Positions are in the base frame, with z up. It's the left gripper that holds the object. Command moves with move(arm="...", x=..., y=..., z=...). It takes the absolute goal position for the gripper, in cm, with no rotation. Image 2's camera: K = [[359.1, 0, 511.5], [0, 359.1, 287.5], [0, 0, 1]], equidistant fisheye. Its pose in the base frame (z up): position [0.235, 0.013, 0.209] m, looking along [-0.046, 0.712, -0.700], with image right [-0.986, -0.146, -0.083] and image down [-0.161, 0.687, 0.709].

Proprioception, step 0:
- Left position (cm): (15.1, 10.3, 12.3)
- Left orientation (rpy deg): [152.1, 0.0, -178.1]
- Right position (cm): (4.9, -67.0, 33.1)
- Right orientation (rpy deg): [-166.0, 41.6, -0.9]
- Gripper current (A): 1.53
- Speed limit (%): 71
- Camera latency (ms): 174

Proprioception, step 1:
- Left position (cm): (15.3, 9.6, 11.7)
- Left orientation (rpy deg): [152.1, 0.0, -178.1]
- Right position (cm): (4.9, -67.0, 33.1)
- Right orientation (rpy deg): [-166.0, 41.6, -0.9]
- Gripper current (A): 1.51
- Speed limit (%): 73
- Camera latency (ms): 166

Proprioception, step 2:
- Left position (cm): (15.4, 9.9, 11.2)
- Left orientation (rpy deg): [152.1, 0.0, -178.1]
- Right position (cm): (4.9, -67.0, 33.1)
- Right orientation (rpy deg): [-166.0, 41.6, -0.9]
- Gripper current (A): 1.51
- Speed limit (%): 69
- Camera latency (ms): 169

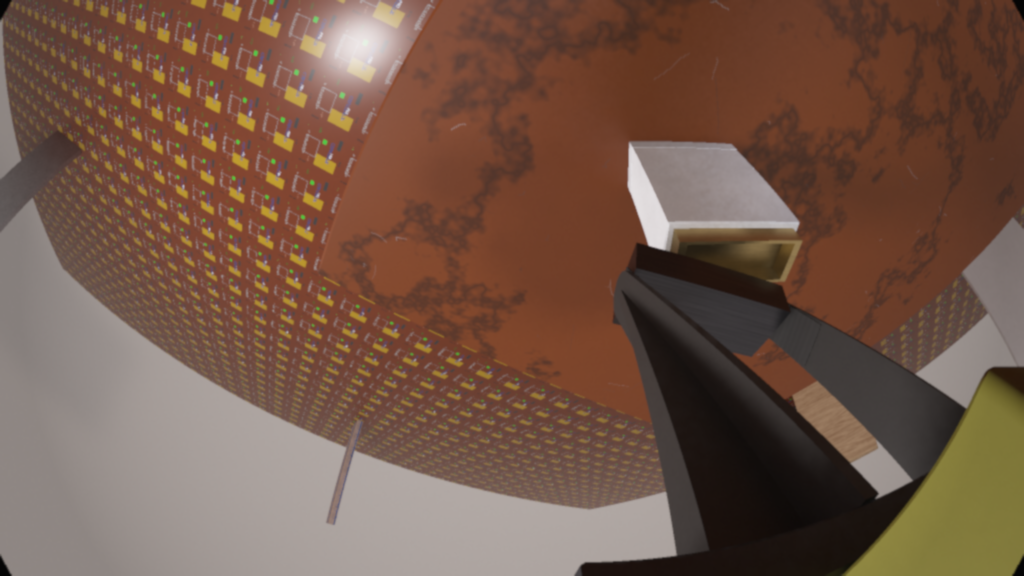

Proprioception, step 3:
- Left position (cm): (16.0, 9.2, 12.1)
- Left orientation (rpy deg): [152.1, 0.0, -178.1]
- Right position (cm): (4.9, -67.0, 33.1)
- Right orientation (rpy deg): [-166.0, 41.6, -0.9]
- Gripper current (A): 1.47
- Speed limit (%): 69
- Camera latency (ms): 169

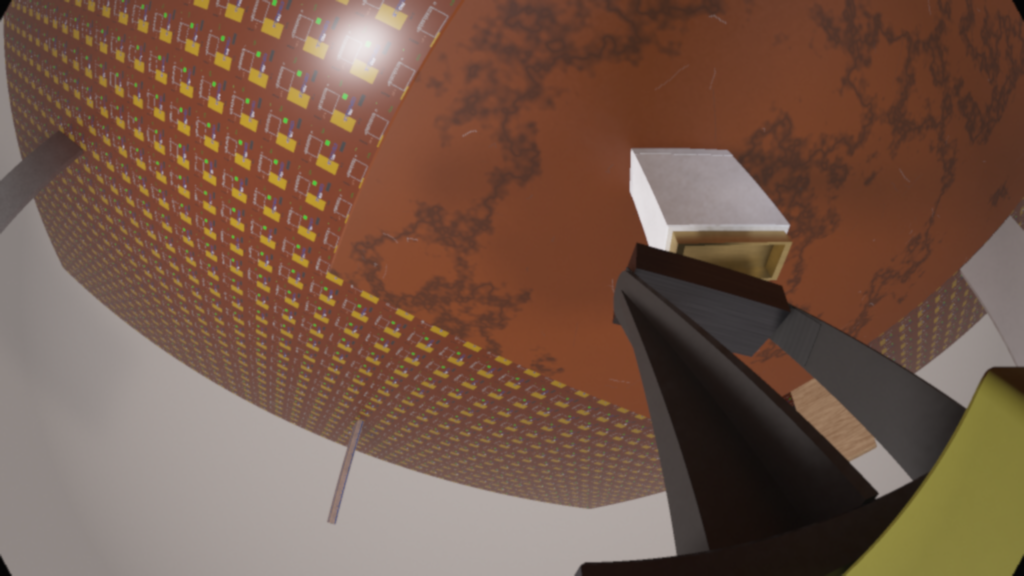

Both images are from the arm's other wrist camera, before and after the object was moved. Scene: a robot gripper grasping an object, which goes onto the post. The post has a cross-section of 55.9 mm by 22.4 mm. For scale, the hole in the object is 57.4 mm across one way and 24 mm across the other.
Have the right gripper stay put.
move(arm="right", x=4.9, y=-67.0, z=33.1)
